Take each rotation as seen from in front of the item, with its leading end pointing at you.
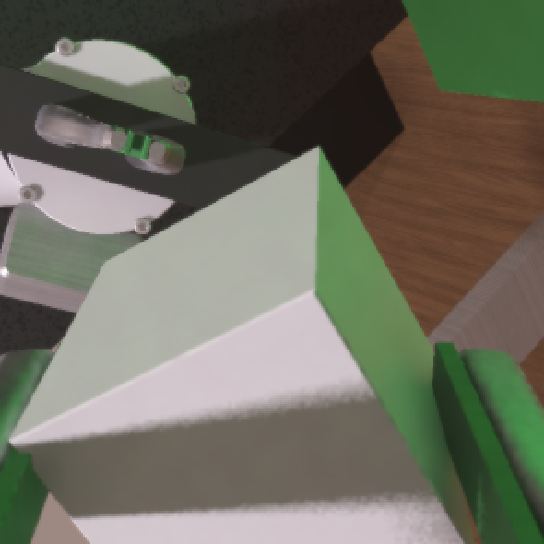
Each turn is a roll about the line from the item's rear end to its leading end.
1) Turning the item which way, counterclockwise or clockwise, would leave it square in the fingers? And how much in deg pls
30 deg counterclockwise
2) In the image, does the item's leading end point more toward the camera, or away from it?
Away
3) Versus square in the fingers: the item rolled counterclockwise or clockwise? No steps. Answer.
Clockwise
